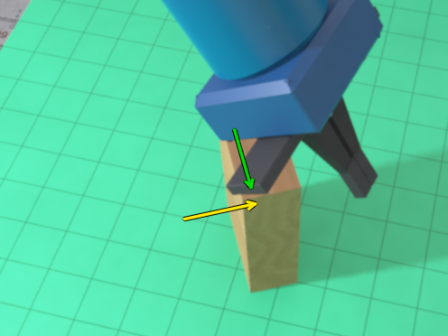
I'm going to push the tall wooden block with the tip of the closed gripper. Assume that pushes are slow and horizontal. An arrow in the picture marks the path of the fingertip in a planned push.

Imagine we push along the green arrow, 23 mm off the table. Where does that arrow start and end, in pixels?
From (234, 129) to (251, 187)

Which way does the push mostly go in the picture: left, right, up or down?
down

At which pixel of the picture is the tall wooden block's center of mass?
(259, 198)

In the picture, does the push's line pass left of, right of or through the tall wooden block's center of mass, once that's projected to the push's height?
Through it

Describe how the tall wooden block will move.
It slides along with almost no turn.
